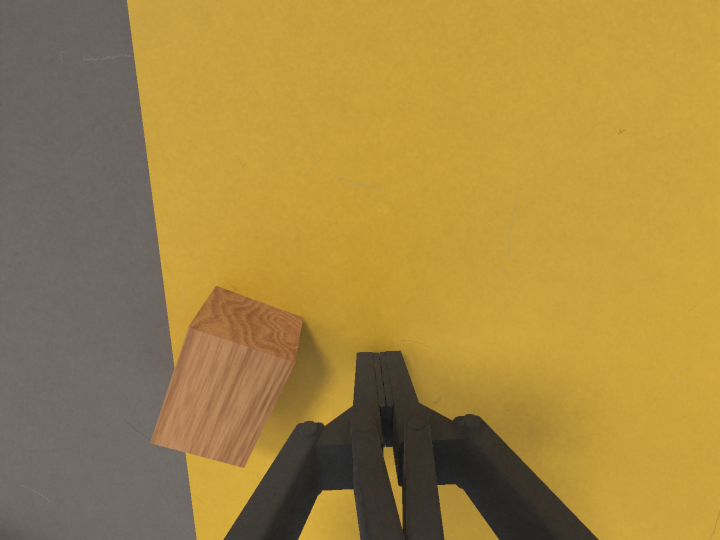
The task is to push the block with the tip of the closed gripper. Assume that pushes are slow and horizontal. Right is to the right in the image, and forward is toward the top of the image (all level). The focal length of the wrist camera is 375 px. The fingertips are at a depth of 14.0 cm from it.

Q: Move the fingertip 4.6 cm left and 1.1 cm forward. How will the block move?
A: It slides, and turns counterclockwise by about 30° (seen from above).

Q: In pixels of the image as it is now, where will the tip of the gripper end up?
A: (249, 349)

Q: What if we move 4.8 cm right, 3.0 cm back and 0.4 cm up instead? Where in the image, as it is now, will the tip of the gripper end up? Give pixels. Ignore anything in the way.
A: (496, 434)

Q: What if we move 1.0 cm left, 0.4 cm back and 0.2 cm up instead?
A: (352, 382)
